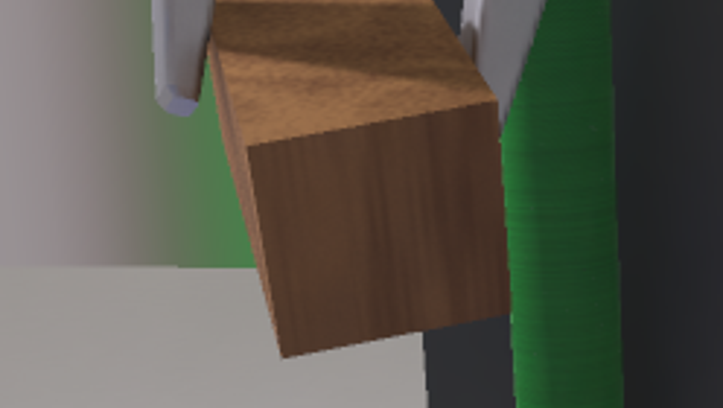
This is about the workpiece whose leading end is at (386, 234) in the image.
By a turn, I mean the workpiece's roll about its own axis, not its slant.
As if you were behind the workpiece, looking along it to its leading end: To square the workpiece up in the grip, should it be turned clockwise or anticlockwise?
Anticlockwise
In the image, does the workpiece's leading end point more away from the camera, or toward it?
Toward
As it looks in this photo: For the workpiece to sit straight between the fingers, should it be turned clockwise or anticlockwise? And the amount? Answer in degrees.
Clockwise, 25°
